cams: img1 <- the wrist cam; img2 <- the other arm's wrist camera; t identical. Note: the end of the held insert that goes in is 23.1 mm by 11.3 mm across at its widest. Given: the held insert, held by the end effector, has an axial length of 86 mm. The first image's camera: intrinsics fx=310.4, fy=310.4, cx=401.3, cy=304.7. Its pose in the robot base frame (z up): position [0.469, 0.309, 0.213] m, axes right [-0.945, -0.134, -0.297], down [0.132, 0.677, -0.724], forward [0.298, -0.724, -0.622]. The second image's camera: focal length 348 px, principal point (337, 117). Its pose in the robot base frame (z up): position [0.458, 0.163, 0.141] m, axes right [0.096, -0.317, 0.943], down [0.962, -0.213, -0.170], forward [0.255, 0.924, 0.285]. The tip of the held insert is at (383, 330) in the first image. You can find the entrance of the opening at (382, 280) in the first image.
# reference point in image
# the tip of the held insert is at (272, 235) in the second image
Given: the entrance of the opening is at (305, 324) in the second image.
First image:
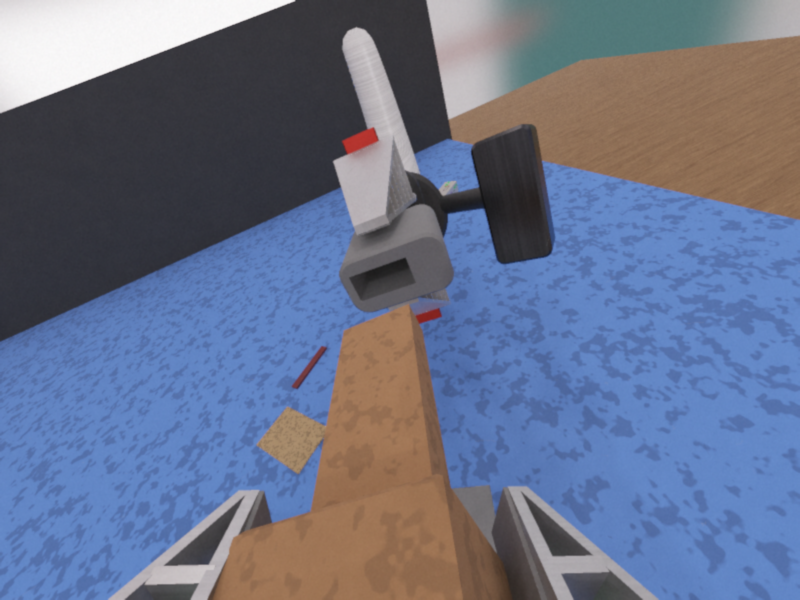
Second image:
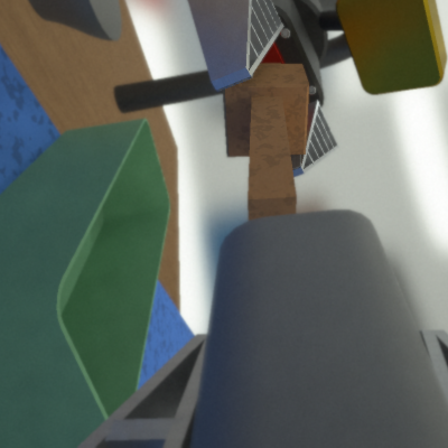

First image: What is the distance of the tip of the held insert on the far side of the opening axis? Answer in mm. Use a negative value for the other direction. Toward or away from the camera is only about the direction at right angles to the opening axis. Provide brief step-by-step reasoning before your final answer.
The first image: tip at (383, 330), opening at (382, 280)
The second image: tip at (272, 235), opening at (305, 324)
Let g be the gap along the axis, d the offset away from the first image's camera, and s the offset to the right in the first image
s ≈ 1.9 mm
In the first image it looks 16.2 mm out along the axis: 0.47 g + 0.89 d - 0.02 s = 16.2
In the second image it looks 20.3 mm out along the axis: 0.82 g - 0.23 d + 0.52 s = 20.3
Solving: g = 25.0 mm, d = 5.1 mm
So: 5.1
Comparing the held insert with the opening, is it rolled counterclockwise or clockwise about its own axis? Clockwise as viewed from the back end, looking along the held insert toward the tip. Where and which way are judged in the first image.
counterclockwise
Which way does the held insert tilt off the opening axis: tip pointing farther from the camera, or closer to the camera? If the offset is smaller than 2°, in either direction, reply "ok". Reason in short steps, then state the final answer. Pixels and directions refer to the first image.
If it were straight, the held insert would be seen about 37° from end-on
It's seen about 36° from end-on
Its back end leans 37 - 36 = 1° closer to the camera, so its tip points farther from the camera
So: ok
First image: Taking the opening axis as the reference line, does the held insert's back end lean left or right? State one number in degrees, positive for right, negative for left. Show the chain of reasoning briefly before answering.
Tip at (383, 330)
50 mm back along its center line: (383, 485)
If it were straight, that would be at (370, 487)
The difference has a component of 12.1 px right
At about 5.26 px/mm, that's 12.1 / 5.26 = 2.3 mm
Its back end leans asin(2.3 / 50) = 3° that way, so its tip points left
So: 3
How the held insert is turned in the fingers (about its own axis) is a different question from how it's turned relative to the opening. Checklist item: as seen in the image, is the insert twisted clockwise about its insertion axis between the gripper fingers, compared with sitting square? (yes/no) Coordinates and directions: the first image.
No
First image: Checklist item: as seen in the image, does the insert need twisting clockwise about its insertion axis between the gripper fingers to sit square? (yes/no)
Yes
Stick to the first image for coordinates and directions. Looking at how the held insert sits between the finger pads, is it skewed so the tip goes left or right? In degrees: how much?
1° left
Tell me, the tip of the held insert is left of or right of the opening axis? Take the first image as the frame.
right
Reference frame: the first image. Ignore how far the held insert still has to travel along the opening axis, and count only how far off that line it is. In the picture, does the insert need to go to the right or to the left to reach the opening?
It needs to go to the left.
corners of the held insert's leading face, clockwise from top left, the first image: (343, 330), (408, 303), (422, 330), (360, 354)
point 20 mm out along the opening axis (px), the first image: (379, 308)
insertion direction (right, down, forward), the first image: [0.00, -0.53, 0.85]
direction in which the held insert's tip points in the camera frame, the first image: [-0.05, -0.52, 0.85]
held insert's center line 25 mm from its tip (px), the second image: (269, 174)
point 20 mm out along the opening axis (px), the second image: (296, 244)
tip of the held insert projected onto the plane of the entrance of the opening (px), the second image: (275, 332)
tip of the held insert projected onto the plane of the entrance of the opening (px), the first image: (386, 292)
